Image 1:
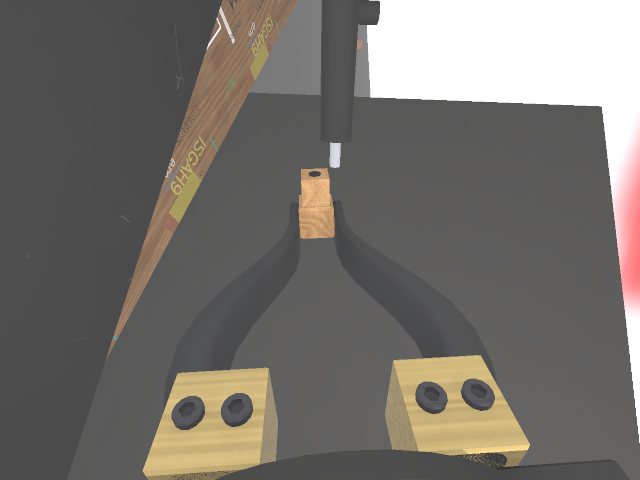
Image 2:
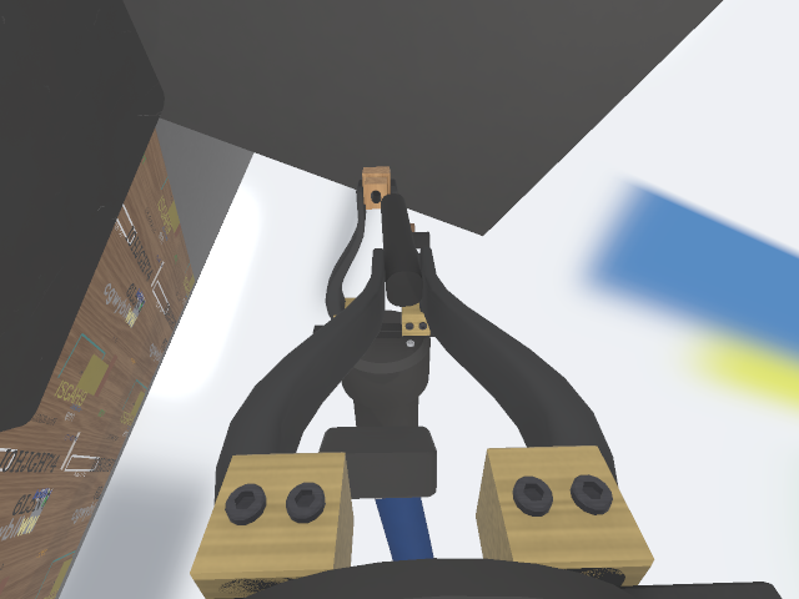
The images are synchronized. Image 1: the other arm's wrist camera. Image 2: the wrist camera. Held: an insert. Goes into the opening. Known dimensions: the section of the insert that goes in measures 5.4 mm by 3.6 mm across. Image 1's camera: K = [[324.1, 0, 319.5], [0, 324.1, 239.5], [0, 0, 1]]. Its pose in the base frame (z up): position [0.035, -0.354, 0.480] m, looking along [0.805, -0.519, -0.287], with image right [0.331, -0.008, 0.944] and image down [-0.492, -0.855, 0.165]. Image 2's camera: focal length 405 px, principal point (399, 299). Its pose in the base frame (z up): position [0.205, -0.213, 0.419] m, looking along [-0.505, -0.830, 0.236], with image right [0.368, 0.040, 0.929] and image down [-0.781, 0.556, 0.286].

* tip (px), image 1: (334, 165)
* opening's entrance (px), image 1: (314, 173)
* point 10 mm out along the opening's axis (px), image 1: (313, 146)
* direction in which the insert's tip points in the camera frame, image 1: [-0.01, 0.87, 0.49]
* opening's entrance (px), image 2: (376, 196)
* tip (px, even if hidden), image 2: (392, 199)
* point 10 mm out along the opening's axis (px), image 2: (375, 204)
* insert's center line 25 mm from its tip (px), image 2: (394, 219)
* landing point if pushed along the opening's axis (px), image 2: (392, 197)
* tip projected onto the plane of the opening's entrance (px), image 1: (334, 173)

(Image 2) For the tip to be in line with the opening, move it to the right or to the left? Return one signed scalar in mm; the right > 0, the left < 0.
-7

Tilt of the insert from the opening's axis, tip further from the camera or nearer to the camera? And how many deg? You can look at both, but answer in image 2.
1° further

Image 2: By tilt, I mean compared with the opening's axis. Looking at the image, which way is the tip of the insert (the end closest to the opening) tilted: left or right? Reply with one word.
left

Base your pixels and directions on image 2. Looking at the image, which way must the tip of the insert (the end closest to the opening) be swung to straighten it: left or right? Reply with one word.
right

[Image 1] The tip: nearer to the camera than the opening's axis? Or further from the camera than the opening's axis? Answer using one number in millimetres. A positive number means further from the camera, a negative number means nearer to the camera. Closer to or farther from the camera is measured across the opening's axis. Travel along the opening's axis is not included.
0

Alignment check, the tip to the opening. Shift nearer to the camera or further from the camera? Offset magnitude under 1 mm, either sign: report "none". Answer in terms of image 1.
none
